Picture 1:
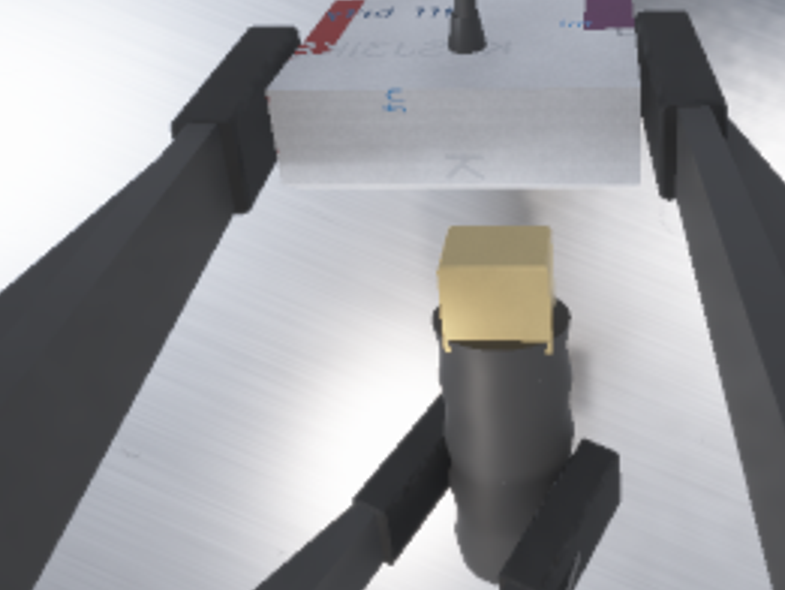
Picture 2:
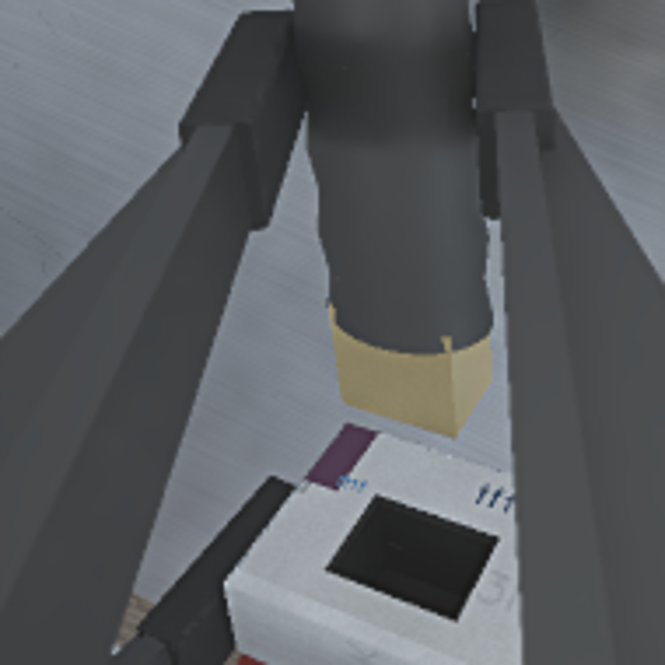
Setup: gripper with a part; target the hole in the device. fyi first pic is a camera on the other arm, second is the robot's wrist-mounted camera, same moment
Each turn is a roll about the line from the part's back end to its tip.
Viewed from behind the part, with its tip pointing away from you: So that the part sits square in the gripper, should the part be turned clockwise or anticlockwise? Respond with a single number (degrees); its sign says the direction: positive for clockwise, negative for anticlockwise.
-25

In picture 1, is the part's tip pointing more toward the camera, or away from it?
Toward

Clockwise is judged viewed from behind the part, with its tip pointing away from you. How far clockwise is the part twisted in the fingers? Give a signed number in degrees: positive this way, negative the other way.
25

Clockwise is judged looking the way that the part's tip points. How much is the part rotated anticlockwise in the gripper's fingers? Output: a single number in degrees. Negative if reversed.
-25

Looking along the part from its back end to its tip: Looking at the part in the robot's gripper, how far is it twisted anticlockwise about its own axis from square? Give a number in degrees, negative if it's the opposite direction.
-25
